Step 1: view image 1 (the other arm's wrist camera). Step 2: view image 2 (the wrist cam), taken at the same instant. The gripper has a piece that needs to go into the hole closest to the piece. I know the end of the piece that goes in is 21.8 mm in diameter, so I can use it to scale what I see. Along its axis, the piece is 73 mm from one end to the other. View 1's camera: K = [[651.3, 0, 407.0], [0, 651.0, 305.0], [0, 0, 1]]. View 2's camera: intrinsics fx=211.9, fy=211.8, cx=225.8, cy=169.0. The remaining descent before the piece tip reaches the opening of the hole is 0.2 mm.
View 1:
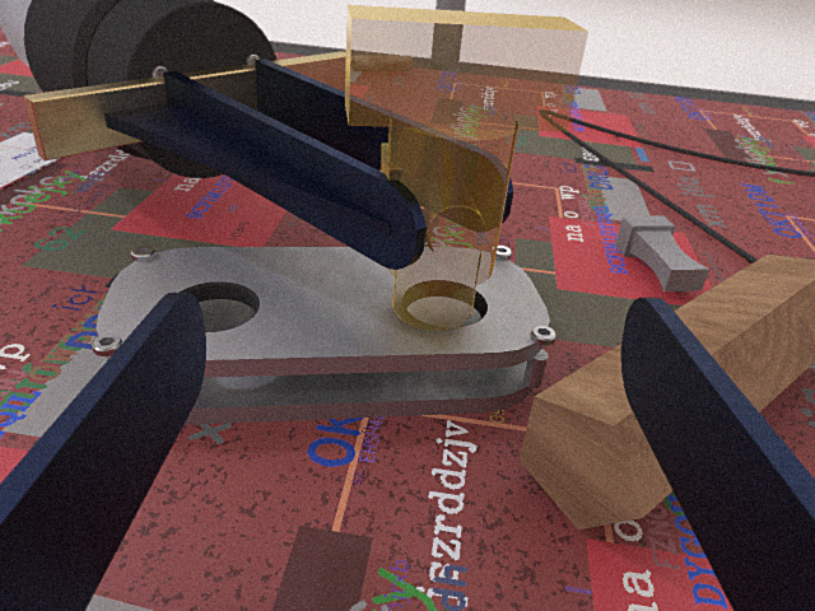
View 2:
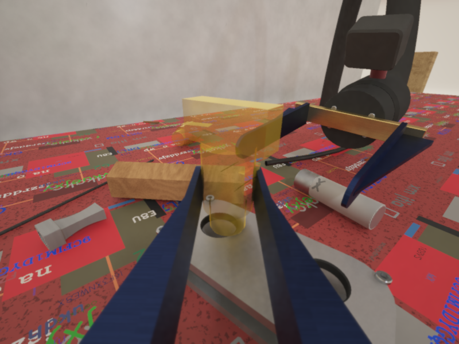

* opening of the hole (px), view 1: [445, 302]
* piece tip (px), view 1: [431, 308]
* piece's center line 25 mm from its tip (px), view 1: [441, 225]
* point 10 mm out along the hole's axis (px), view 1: [449, 271]
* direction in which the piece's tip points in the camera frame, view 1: [-0.08, 0.83, 0.56]
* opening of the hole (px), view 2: [219, 224]
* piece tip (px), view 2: [227, 224]
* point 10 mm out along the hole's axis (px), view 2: [219, 211]
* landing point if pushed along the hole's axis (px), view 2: [227, 224]
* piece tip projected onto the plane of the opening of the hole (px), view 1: [431, 308]
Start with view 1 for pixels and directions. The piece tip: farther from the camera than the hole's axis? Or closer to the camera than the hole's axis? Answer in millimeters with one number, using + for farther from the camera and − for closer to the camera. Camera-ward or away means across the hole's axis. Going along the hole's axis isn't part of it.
-4
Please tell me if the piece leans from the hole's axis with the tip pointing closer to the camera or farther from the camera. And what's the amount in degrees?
0°
